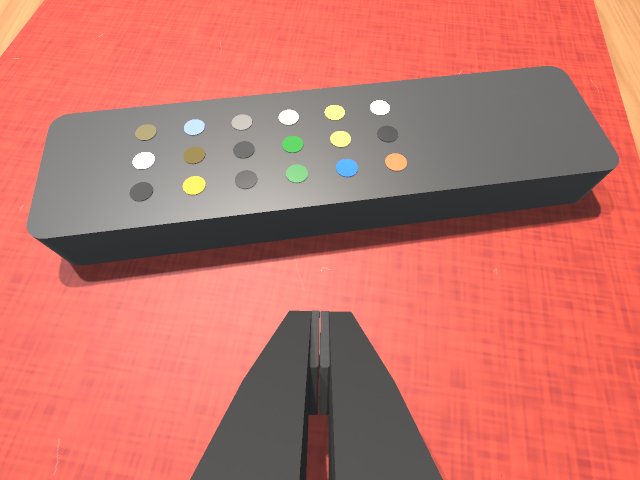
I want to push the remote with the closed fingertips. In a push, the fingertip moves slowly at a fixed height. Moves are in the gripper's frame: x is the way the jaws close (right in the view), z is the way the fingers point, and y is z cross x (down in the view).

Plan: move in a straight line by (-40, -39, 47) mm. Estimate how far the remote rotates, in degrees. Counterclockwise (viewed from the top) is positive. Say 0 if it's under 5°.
-20
